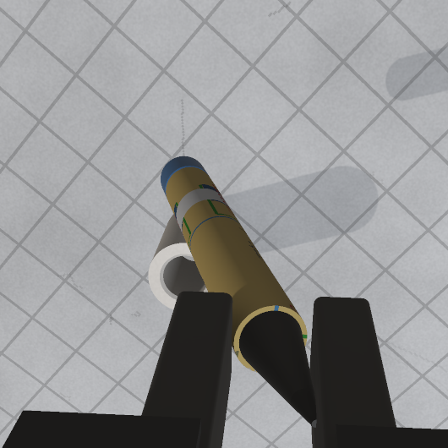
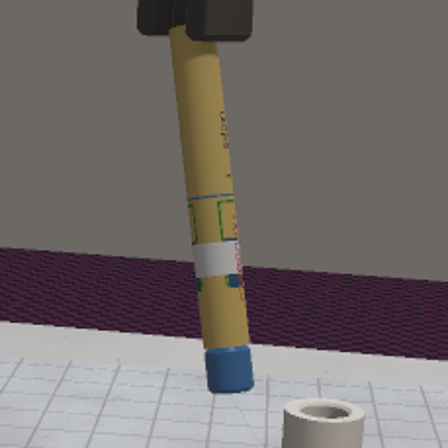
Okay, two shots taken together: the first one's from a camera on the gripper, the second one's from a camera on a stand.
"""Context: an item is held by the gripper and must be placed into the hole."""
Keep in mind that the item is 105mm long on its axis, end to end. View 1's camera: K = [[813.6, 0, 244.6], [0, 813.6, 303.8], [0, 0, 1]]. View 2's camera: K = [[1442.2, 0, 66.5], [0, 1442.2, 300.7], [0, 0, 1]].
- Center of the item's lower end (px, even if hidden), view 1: (182, 177)
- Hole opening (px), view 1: (185, 278)
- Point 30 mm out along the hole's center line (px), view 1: (169, 330)
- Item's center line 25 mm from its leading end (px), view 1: (200, 211)
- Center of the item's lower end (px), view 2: (231, 392)
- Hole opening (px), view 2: (324, 409)
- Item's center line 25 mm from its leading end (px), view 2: (219, 283)
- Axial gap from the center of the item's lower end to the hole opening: 8.2 mm
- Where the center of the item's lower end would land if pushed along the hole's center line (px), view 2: (229, 426)
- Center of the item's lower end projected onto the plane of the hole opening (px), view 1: (186, 168)
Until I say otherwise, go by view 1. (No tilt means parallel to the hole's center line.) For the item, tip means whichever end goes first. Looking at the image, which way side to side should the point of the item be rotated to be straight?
Right
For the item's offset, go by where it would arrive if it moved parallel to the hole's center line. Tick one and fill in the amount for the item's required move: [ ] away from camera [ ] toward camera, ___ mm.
Away from camera, 27.2 mm
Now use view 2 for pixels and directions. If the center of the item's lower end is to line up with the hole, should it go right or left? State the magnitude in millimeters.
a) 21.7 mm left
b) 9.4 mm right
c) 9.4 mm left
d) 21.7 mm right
d
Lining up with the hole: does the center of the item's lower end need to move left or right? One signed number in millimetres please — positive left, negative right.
-21.7
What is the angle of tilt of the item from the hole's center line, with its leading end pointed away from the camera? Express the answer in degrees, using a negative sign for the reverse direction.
-11
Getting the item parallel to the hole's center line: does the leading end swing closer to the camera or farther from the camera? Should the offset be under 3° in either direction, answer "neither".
Farther
